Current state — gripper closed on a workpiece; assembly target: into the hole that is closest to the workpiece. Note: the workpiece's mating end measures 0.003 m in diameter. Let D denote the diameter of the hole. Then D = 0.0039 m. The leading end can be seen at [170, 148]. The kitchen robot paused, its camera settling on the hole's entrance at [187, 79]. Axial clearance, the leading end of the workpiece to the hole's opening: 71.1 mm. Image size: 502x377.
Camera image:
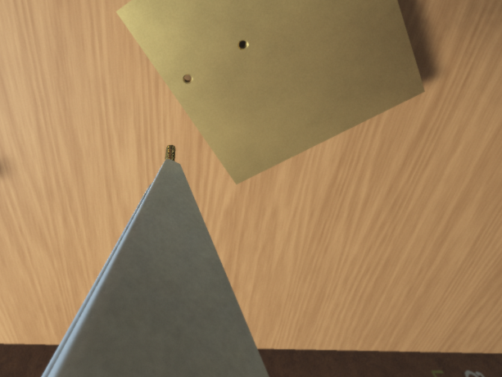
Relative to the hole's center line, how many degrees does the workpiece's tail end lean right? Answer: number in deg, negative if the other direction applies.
0

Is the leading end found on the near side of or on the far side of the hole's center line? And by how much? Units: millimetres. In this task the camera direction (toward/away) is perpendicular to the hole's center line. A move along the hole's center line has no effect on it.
near side, 0.5 mm

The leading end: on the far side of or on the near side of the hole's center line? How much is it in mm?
near side, 0.5 mm
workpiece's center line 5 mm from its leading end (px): [170, 157]
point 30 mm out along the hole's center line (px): [187, 101]
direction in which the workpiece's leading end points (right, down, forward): [0.00, -0.47, 0.88]
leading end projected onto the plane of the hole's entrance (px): [177, 77]
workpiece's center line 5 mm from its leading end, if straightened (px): [170, 157]
